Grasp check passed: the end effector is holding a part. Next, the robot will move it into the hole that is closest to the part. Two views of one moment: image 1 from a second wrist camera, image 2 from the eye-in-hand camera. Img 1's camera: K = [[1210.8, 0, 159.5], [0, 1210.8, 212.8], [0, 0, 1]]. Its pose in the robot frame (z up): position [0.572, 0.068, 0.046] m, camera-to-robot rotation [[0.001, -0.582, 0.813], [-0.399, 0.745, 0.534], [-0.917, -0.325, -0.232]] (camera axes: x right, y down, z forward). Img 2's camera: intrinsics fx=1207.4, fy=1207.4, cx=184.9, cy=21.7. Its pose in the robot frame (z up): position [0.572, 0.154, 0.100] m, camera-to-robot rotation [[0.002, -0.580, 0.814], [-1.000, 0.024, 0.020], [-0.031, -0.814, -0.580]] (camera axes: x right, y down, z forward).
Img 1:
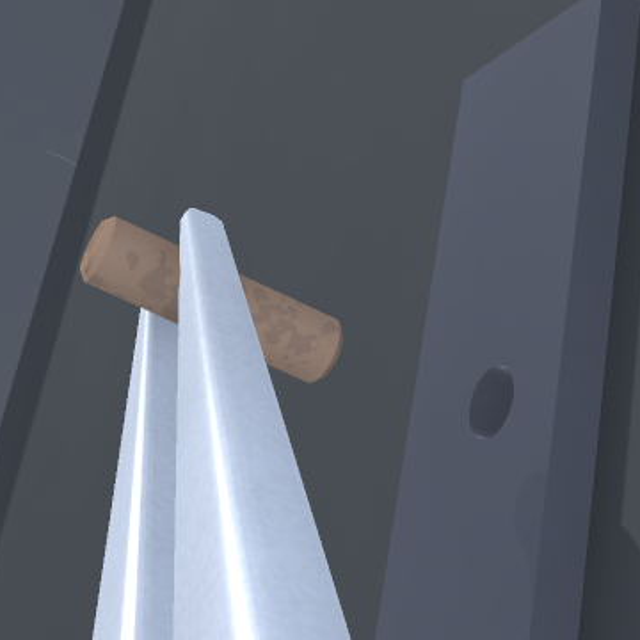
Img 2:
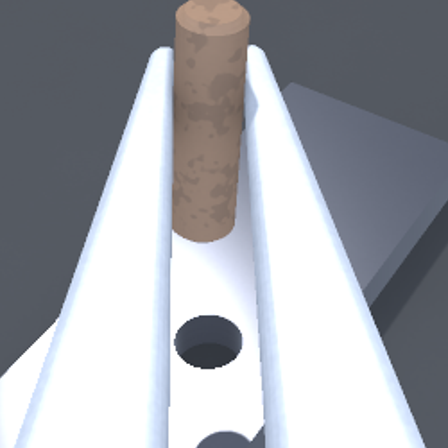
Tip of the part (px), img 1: [328, 353]
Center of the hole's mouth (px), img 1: [490, 402]
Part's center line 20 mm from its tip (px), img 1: [189, 290]
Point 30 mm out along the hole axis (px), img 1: [288, 333]
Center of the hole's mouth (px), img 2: [208, 341]
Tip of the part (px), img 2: [201, 225]
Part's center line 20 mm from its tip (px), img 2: [208, 102]
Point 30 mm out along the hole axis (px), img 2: [203, 189]
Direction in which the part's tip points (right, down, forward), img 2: [-0.04, 0.85, 0.52]
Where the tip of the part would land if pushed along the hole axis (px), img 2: [205, 345]
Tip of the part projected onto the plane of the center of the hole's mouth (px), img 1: [490, 408]
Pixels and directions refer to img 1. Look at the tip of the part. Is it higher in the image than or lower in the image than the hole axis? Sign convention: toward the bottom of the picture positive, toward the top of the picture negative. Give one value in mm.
0.8
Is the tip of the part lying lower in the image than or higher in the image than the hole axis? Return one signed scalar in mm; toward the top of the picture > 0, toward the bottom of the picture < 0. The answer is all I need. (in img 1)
-0.8
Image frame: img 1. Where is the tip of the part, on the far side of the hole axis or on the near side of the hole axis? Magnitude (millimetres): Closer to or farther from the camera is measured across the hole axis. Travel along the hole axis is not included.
Near side, 0.3 mm
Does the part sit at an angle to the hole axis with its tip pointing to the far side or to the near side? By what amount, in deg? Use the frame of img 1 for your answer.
Near side, 1 degree
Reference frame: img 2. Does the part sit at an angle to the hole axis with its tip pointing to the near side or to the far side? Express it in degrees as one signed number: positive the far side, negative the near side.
-4
